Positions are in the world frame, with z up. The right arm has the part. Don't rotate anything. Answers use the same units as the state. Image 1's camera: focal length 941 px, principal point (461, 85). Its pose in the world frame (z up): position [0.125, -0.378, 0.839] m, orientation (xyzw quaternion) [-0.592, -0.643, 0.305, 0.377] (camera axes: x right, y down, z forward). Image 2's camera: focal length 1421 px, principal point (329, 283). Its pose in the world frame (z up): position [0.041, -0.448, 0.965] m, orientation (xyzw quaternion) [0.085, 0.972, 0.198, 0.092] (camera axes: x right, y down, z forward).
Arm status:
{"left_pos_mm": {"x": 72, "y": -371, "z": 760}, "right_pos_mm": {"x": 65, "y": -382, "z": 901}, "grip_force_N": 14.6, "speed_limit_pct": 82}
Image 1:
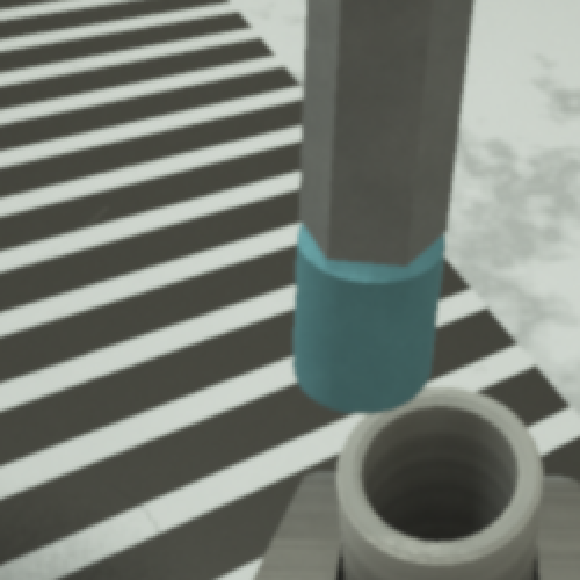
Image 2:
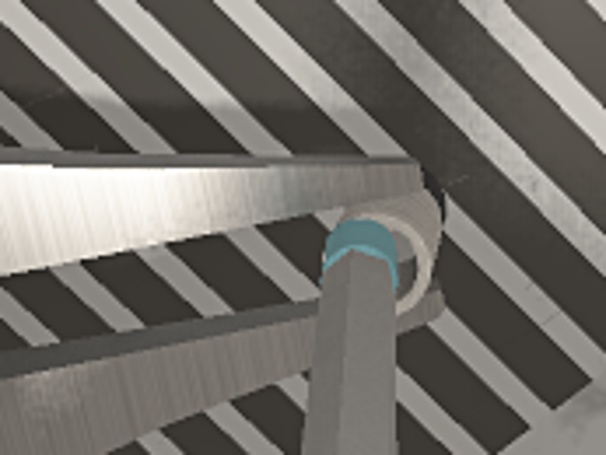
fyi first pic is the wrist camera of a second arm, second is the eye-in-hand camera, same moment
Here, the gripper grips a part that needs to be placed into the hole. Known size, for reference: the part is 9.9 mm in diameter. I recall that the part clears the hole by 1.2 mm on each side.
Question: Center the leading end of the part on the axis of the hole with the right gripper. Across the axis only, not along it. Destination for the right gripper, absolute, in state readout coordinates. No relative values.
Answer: {"x": 65, "y": -376, "z": 902}
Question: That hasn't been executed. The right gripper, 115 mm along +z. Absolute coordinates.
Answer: {"x": 65, "y": -382, "z": 1016}
